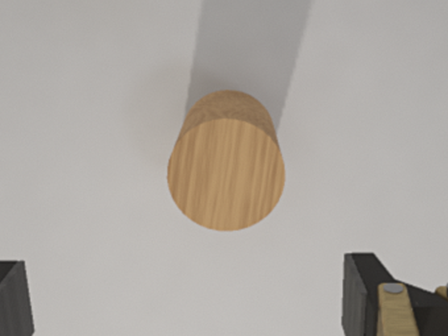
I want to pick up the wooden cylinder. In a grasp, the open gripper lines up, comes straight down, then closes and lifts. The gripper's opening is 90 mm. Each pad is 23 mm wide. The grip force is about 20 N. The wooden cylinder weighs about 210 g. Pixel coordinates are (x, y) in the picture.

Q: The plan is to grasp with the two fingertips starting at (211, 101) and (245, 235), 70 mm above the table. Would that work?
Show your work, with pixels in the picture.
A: Way in: clear.
The fingers overlap it by 26 mm from their tips.
Width at the pads: 68 mm
Once gripped, the pads press on it head-on.
Weight: about 210 g
Center of mass: (227, 154), 0 mm horizontally from the middle of where it's gripped
The pads can hold that.
Answer: Yes.
